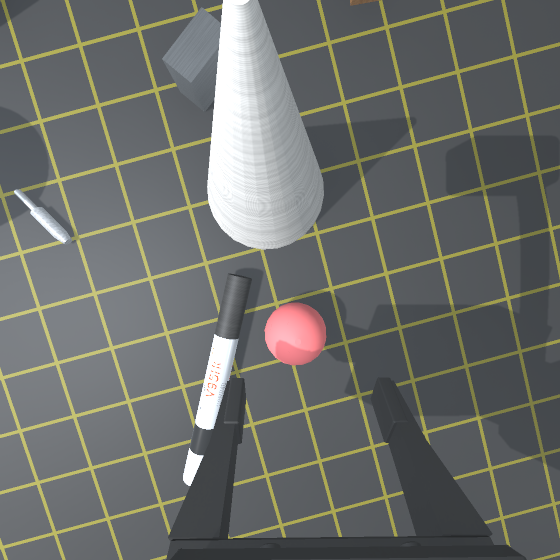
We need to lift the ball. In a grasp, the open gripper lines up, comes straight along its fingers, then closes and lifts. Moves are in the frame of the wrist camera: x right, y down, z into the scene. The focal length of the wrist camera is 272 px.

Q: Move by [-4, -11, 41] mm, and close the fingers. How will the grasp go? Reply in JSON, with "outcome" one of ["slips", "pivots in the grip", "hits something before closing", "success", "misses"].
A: {"outcome": "success"}

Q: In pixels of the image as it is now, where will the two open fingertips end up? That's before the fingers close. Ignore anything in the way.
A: [247, 343] and [343, 343]
